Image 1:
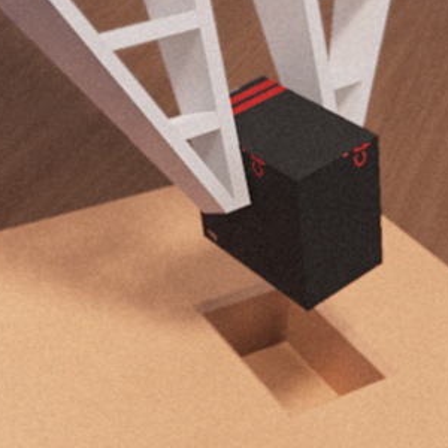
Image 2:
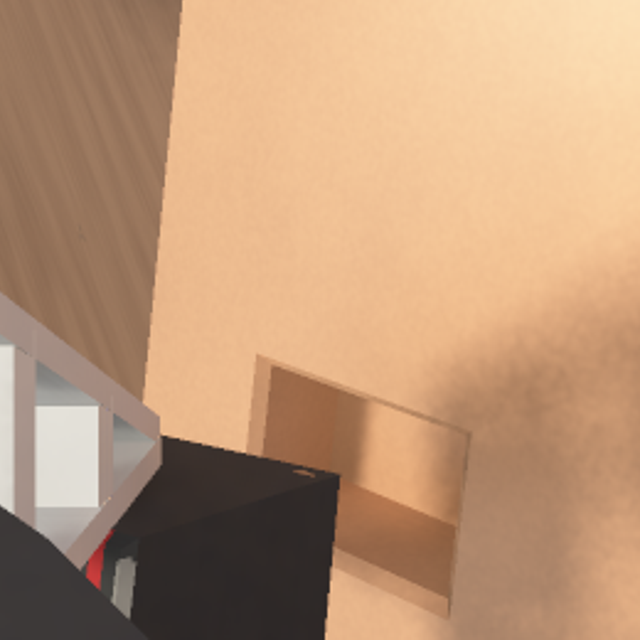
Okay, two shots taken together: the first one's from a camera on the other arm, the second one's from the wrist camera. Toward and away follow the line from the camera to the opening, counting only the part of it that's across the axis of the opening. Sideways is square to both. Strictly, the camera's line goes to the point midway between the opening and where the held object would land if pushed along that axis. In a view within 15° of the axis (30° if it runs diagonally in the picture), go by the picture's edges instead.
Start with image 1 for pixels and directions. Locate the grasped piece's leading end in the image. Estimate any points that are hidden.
(290,253)

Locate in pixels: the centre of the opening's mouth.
(291,338)

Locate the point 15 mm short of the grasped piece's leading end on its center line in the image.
(282,163)

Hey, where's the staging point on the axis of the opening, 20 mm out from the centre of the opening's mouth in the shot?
(300,221)

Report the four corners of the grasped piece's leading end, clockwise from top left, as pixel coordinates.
(210,239), (275,202), (376,267), (308,310)

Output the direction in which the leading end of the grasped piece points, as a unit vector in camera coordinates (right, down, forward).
[0.10, 0.86, 0.50]

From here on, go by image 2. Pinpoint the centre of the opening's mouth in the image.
(347,480)

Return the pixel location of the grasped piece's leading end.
(234,532)

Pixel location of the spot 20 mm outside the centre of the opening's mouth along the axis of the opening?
(185,567)

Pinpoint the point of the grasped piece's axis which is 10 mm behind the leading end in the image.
(141,564)

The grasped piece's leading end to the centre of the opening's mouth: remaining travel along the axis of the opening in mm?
15.0 mm

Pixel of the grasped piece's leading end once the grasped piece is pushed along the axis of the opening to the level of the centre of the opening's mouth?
(350,470)

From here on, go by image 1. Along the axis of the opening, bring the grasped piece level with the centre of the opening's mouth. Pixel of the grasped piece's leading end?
(284,339)

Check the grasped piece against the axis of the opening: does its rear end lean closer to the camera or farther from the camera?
Closer

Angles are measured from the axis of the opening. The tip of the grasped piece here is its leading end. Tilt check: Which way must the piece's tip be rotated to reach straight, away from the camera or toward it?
The tip must be rotated 5° toward the camera.

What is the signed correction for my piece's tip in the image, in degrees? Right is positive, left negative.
-7°

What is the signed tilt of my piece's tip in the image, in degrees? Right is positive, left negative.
7°

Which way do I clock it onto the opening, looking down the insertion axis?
Clockwise

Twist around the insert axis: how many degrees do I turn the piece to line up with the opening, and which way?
8°, clockwise

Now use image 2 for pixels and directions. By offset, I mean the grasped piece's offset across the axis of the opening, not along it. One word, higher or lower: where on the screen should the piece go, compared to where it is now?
lower

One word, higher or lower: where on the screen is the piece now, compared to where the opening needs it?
higher

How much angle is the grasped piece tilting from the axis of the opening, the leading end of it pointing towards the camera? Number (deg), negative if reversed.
-6

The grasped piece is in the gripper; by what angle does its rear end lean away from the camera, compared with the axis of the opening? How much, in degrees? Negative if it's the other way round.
-6
